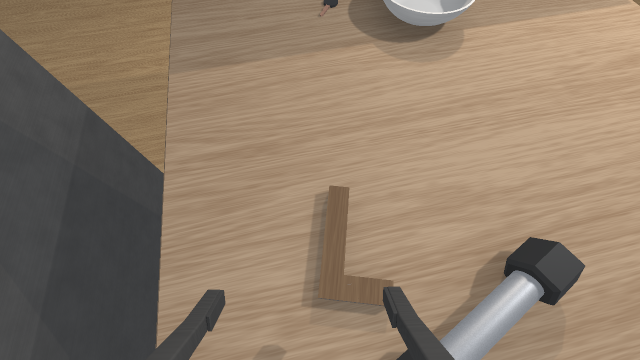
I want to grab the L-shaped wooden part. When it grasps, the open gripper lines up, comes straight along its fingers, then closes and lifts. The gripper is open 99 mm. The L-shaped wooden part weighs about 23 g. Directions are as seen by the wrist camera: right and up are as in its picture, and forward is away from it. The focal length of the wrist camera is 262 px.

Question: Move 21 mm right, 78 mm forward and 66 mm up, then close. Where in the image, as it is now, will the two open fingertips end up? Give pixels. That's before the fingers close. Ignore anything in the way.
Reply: [277, 187] and [385, 186]

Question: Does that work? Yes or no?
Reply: No
